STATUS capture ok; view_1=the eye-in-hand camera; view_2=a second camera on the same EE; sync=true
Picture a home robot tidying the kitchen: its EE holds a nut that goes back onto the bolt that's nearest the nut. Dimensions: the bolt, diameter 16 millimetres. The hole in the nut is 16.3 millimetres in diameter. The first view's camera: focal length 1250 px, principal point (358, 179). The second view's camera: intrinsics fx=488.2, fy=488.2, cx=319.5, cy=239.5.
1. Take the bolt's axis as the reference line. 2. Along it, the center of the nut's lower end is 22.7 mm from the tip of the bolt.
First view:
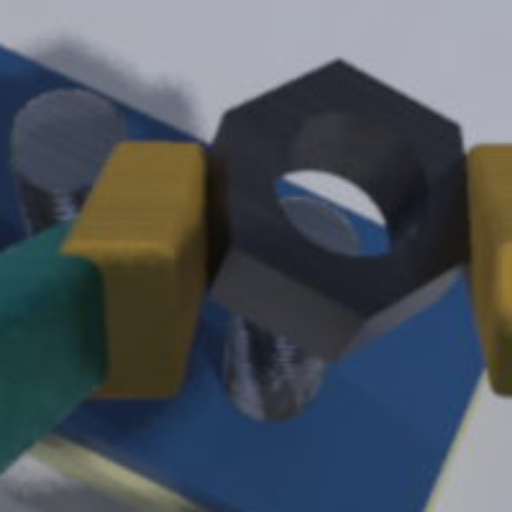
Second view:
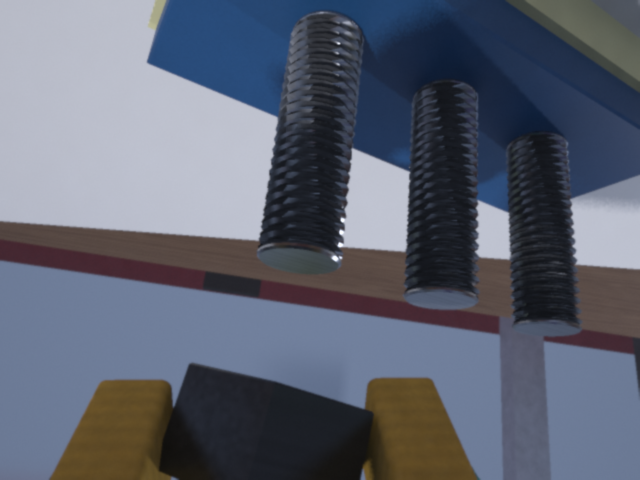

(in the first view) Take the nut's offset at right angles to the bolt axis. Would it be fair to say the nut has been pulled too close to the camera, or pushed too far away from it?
pulled
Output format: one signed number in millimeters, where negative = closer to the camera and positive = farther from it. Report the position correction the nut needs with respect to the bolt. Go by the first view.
8.8
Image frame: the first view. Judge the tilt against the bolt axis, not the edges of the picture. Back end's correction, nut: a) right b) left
b
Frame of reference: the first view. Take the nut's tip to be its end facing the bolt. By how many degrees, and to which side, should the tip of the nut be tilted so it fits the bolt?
8° to the right
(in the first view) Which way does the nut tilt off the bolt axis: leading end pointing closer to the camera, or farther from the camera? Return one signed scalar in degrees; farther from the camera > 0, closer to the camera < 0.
-2
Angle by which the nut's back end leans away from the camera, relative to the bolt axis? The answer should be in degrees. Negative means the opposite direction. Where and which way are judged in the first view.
2
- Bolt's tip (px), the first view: (300, 249)
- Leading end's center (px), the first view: (318, 237)
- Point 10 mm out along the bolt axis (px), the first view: (308, 215)
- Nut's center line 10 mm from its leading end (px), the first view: (343, 197)
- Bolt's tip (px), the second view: (298, 262)
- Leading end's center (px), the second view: (284, 390)
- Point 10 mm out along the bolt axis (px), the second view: (291, 316)
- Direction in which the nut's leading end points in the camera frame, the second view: [0.25, -0.90, 0.35]
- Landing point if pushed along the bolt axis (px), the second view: (302, 246)
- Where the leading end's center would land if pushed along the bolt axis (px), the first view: (298, 313)
